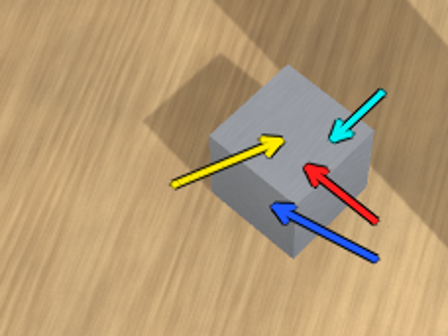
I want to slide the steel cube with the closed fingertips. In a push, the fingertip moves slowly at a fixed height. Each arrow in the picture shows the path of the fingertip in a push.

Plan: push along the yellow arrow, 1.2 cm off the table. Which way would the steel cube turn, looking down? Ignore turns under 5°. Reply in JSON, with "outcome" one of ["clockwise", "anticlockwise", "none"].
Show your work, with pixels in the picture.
The push goes from [174, 184] to [280, 140].
In the picture, it goes mostly right.
The center of mass is at [290, 162]. Projected to the push's height, it's at [289, 176].
The push's line passes above the center of mass.
Pushing right, above the center of mass, turns it clockwise.
Answer: {"outcome": "clockwise"}
